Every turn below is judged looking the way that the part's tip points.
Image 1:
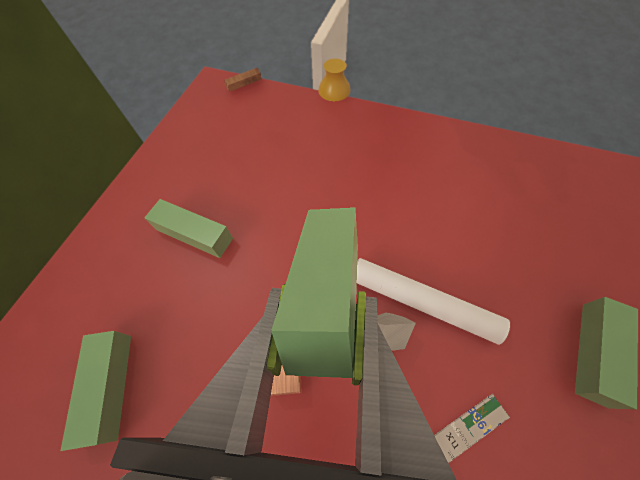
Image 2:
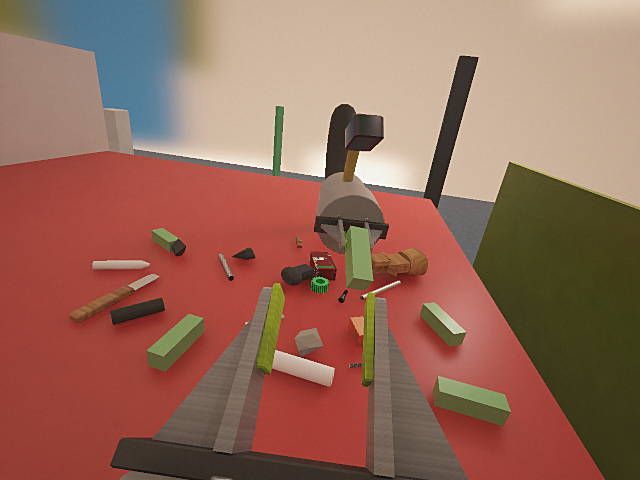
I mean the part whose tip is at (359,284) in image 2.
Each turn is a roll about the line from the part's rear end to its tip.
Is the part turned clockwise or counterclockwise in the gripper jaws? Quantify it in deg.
Counterclockwise, 7.8 degrees
